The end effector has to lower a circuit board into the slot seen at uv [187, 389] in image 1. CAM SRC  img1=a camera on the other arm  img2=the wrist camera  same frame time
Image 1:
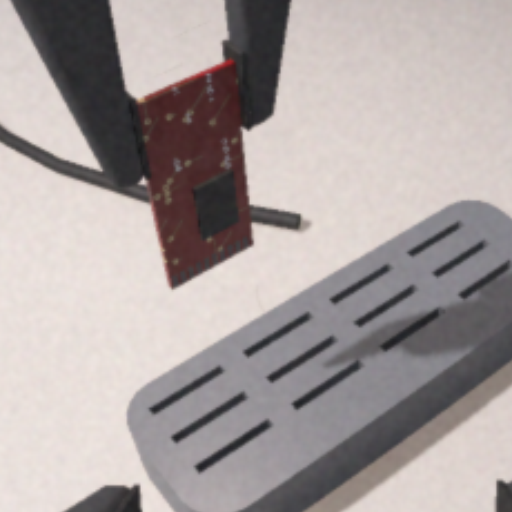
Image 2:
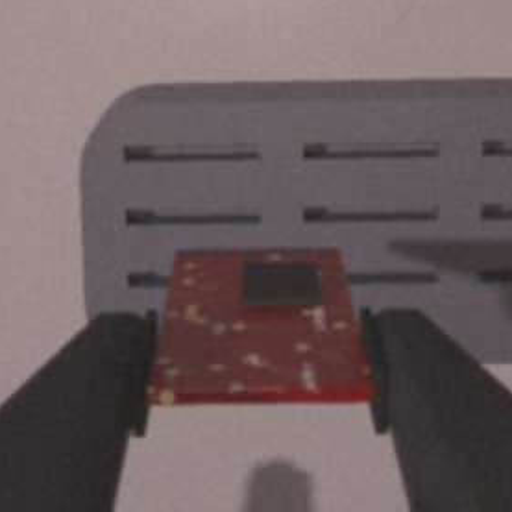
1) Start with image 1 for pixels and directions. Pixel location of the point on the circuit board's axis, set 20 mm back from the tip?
[200, 196]
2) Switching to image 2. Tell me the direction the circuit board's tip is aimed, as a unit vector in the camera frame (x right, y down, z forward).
[0.00, -0.14, 0.99]
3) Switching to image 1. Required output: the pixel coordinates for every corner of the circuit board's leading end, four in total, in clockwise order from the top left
[168, 286], [249, 242], [253, 245], [172, 291]
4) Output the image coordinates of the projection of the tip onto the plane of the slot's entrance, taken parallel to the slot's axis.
[231, 380]
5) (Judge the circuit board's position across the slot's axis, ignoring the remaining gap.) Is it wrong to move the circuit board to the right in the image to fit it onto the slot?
Yes
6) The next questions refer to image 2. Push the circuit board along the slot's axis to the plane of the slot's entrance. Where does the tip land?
[256, 180]
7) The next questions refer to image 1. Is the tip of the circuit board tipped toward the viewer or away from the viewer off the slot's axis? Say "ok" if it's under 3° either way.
ok
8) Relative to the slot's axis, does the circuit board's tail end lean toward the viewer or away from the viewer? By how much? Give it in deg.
0°
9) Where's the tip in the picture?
[211, 265]
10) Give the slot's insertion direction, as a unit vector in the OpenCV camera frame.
[0.02, 0.63, 0.77]
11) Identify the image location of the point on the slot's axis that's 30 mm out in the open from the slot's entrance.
[168, 313]
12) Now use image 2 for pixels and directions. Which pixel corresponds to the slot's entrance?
[191, 153]
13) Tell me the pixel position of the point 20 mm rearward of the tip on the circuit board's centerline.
[258, 303]
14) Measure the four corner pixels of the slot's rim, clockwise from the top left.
[123, 146], [259, 144], [259, 160], [123, 162]
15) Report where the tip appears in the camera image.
[257, 253]
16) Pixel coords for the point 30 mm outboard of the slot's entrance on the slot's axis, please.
[181, 197]
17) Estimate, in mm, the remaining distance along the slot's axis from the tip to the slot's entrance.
42.1 mm
